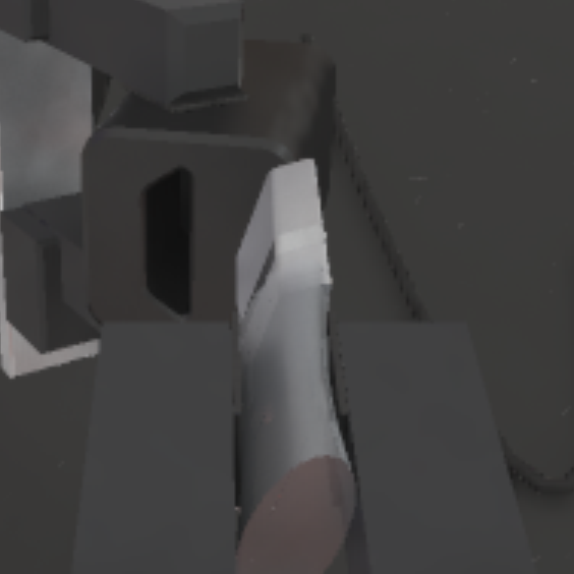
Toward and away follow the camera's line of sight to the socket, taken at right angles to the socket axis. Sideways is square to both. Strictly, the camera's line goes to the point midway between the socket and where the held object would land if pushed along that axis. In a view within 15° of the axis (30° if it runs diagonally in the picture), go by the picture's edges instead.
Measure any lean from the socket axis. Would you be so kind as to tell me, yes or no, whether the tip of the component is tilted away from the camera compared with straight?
No
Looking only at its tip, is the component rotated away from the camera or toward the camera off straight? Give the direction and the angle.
Toward the camera, 6°
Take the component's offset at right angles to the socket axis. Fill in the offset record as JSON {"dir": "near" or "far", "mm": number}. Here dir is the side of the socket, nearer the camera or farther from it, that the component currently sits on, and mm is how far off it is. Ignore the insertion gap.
{"dir": "near", "mm": 14.4}
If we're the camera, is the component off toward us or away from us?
toward us
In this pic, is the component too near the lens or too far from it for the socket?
Too near
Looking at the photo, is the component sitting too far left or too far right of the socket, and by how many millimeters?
Too far right, 11.3 mm
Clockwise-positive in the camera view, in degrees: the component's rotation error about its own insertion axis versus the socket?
17°
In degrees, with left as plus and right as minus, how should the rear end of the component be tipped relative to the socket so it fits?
+14°
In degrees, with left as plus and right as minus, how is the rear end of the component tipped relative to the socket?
-14°
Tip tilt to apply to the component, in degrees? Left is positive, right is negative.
-14°
